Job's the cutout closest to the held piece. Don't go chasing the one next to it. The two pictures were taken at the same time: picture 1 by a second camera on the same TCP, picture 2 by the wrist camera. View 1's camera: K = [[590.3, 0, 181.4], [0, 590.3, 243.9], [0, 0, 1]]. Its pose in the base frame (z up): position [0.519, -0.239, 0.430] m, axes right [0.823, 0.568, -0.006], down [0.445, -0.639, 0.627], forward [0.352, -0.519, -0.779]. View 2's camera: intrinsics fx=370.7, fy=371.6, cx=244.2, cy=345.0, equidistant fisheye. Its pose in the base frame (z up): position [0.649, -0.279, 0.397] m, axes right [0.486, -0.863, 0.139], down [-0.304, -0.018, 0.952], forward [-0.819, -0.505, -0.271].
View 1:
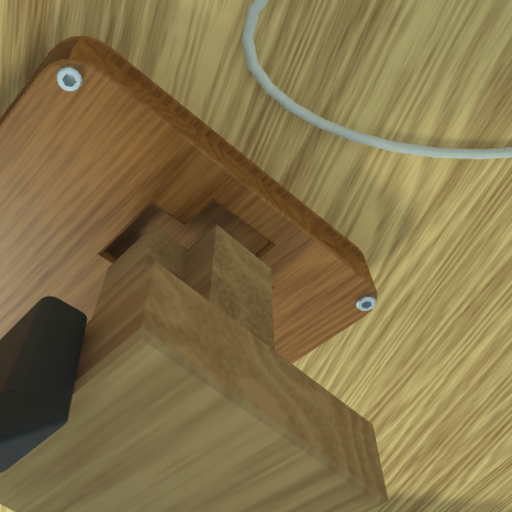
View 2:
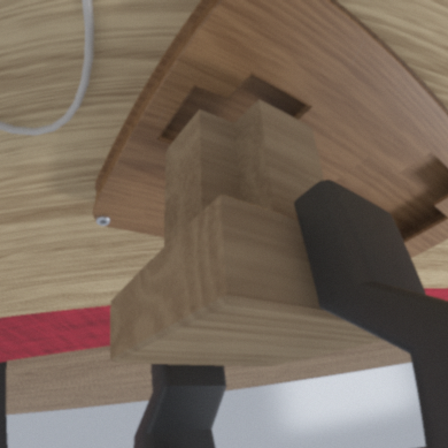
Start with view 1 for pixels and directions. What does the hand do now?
Swing the held piece's rear end 5° right and 4° away from the camera, pivoting on its leading end. Then guide it straight in.
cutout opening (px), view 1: x=188, y=270
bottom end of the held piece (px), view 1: x=190, y=291
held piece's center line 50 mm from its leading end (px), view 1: x=169, y=448
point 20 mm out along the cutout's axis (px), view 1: x=188, y=323
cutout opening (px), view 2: x=238, y=137
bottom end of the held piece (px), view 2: x=241, y=153
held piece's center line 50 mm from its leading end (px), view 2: x=256, y=309
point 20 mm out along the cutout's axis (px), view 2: x=247, y=182
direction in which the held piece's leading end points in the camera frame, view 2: [-0.07, -0.98, 0.18]
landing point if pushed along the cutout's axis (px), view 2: x=238, y=136
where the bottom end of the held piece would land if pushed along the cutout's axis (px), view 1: x=189, y=271
